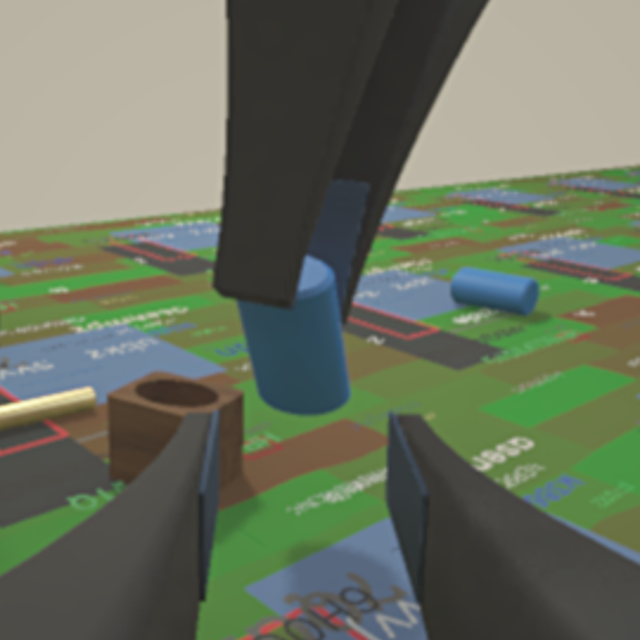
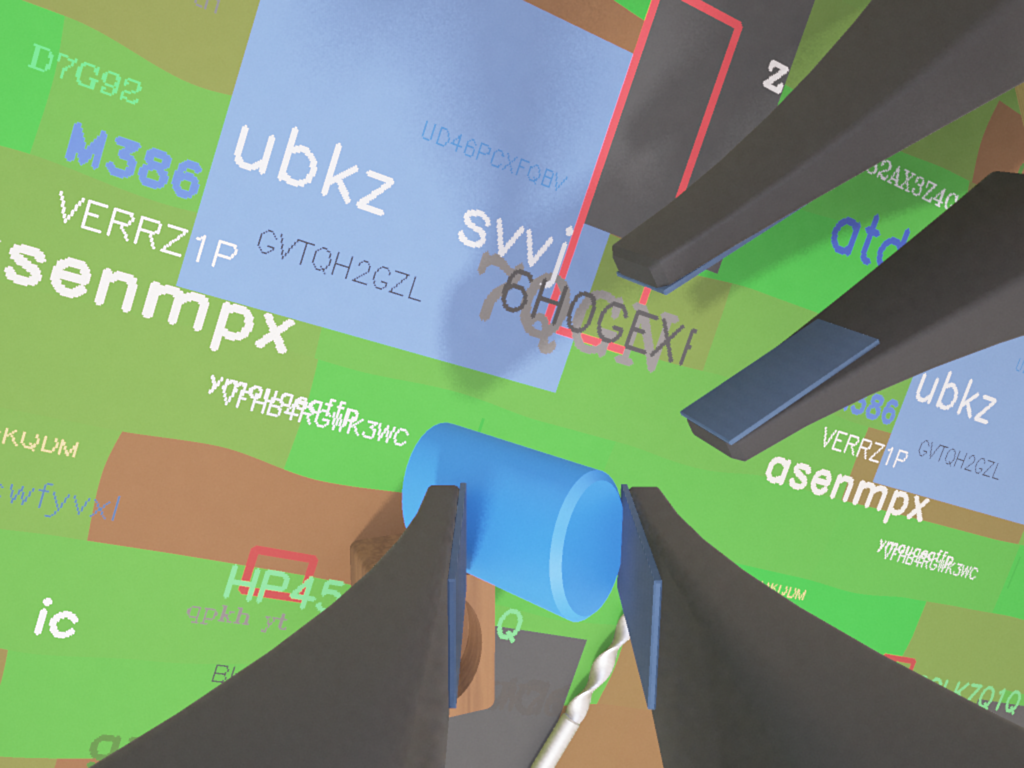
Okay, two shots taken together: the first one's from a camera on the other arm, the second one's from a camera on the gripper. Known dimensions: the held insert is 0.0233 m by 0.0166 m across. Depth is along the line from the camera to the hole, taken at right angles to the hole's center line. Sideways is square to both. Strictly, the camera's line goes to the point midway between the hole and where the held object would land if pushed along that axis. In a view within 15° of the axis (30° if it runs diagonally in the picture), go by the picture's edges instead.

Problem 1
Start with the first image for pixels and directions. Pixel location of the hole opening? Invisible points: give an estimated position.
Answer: [176, 392]
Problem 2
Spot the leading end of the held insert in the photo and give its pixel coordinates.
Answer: [304, 393]
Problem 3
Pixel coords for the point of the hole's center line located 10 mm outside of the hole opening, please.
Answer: [176, 355]
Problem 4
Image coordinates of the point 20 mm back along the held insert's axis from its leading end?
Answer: [291, 327]
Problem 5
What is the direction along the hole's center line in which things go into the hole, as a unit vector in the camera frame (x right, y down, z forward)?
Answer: [-0.03, 0.95, 0.30]
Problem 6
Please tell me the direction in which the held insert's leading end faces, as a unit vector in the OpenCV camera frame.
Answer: [0.16, 0.79, 0.59]
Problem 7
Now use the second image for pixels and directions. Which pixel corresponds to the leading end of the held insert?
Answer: [435, 487]
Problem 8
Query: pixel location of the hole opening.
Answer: [439, 650]
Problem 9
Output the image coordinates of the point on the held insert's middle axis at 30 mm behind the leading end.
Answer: [569, 539]
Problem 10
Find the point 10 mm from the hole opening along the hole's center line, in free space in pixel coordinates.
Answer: [458, 678]
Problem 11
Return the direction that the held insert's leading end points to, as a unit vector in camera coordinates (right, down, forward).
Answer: [-0.71, -0.19, 0.68]
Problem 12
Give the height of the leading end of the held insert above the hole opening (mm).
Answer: 6.5 mm
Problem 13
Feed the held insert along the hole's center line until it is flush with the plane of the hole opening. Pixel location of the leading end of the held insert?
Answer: [424, 475]
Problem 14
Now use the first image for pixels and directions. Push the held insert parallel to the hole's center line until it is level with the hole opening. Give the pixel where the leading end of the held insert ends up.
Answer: [302, 419]
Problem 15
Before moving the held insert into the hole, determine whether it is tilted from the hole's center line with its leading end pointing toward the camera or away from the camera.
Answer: away
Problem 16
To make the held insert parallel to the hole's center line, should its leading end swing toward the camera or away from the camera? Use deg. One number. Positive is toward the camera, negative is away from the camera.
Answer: 20
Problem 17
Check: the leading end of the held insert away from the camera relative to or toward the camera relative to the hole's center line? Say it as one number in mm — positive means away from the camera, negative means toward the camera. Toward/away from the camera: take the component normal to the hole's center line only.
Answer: -15.6
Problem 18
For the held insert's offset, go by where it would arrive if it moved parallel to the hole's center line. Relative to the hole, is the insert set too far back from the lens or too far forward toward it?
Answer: Too far forward toward the lens, 15.6 mm.
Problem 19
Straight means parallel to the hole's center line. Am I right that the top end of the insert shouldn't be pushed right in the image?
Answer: No
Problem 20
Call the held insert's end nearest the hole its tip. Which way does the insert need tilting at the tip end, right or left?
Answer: Left
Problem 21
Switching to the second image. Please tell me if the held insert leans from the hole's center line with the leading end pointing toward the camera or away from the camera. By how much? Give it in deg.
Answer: toward, 13°
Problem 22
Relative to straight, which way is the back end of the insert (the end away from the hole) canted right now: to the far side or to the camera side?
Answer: Far side
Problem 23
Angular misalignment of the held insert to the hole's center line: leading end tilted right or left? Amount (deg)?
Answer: left, 19°
